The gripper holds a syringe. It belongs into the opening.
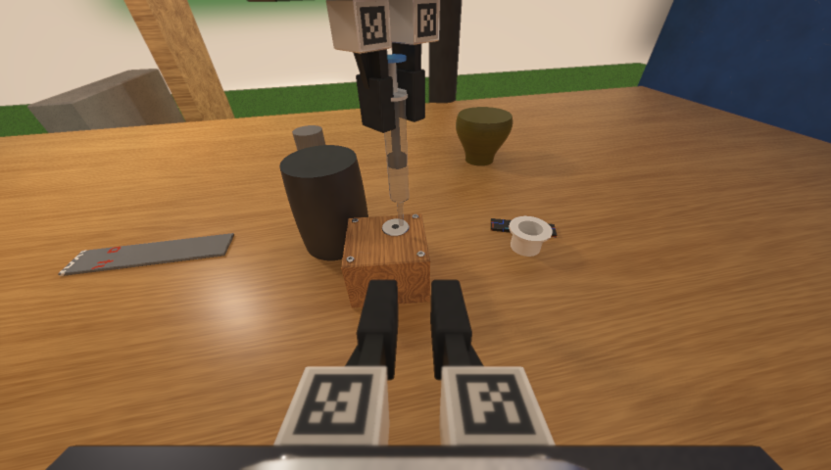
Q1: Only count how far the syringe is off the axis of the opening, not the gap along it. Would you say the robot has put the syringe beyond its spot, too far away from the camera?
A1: No
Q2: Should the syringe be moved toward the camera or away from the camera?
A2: away from the camera
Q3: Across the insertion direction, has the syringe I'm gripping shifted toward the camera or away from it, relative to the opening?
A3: It has shifted toward the camera.
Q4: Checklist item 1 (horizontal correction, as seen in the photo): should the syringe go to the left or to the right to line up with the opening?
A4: Left
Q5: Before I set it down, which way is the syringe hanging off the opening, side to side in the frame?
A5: Right
